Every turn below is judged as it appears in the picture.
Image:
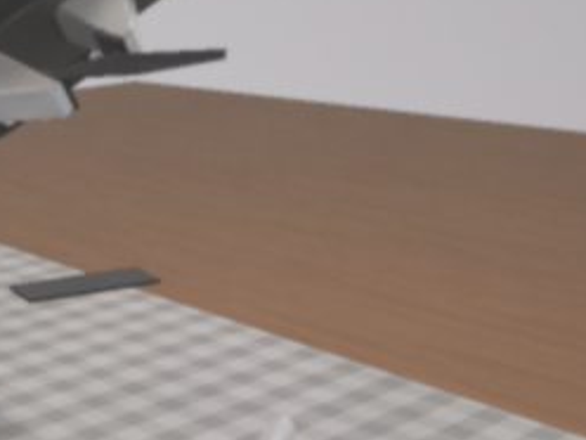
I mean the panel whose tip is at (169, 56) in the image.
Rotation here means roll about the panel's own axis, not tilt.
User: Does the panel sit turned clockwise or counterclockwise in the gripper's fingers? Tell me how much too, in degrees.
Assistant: clockwise, 31°

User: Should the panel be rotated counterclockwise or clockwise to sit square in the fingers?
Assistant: counterclockwise
